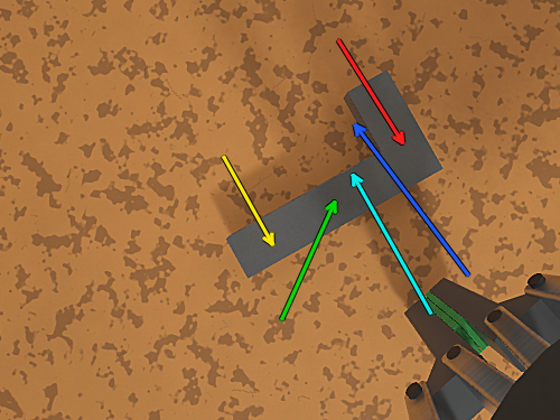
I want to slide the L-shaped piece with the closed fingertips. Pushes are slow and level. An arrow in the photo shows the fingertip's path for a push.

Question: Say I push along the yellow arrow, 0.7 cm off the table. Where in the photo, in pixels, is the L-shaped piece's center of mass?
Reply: (344, 181)

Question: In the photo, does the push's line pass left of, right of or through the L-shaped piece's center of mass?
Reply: Left of it

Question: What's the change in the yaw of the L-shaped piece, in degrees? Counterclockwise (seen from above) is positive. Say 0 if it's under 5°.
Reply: 17
